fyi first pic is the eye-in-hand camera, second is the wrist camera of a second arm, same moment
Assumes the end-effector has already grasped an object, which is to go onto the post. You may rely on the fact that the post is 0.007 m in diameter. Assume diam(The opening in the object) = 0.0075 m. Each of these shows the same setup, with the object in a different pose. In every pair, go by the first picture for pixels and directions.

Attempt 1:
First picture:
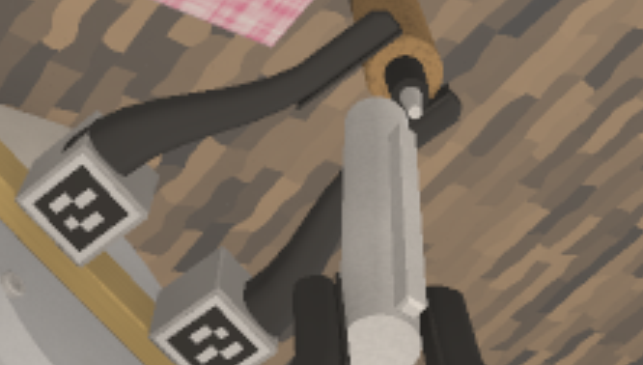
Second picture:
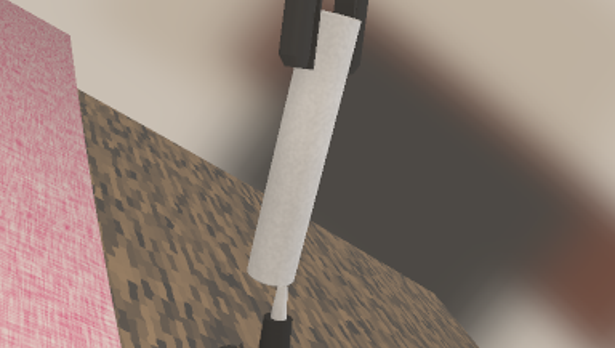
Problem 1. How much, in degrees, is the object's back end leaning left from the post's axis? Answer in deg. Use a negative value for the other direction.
5
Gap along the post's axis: 3.7 mm

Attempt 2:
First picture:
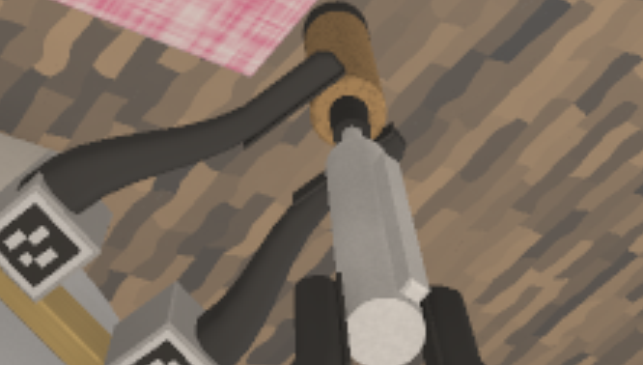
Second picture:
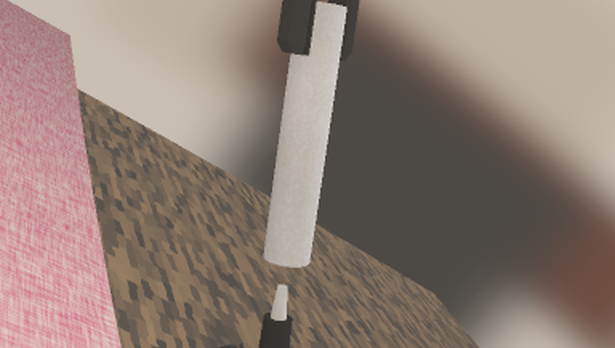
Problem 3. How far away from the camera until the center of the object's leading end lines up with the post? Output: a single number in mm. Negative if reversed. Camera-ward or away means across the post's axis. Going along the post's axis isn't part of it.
0.0
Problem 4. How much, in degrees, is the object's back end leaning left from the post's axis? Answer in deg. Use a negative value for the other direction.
0
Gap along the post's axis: 5.6 mm
